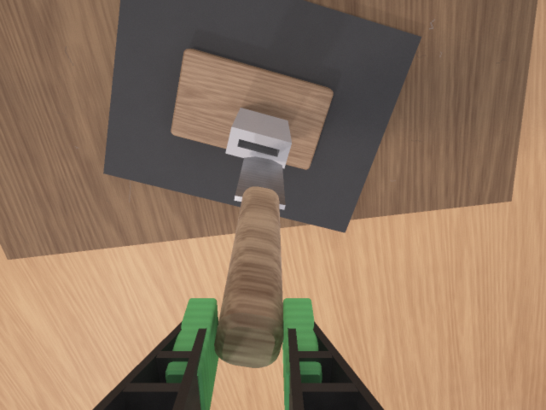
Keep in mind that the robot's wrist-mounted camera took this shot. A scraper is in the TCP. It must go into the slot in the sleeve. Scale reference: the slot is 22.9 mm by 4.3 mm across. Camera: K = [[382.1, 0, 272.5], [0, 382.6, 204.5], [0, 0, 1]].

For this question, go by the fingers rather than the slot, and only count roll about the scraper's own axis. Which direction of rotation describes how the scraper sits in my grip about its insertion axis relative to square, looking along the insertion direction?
Clockwise
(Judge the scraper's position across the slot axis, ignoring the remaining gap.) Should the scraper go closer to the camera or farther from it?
Closer
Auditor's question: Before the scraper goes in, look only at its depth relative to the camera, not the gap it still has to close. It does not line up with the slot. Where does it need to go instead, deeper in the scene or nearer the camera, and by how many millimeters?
Nearer the camera, 5.2 mm
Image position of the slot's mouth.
x=258, y=148
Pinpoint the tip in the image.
x=263, y=158
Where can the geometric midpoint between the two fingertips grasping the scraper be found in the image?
x=250, y=324
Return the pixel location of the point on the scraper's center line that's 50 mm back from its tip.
x=260, y=192
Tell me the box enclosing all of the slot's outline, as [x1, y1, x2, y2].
[237, 139, 279, 157]
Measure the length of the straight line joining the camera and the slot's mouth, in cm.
21.2 cm
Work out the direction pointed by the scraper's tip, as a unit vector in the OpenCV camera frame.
[0.00, -0.40, 0.92]
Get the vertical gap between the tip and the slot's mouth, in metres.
0.0019 m
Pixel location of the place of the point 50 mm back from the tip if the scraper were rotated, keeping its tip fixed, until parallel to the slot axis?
x=260, y=192
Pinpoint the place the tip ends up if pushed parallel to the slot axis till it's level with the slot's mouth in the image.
x=263, y=157
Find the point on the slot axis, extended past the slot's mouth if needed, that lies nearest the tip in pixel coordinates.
x=258, y=149
